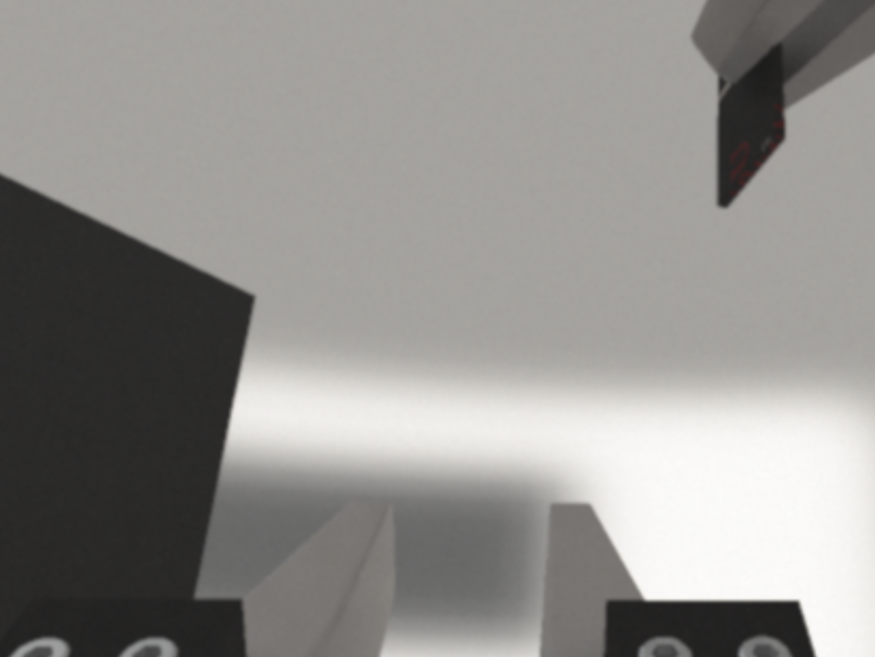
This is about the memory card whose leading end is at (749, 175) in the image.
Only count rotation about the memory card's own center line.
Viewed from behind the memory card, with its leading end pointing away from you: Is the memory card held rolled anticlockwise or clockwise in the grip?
clockwise

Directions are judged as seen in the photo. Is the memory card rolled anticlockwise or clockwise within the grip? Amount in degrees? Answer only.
anticlockwise, 25°
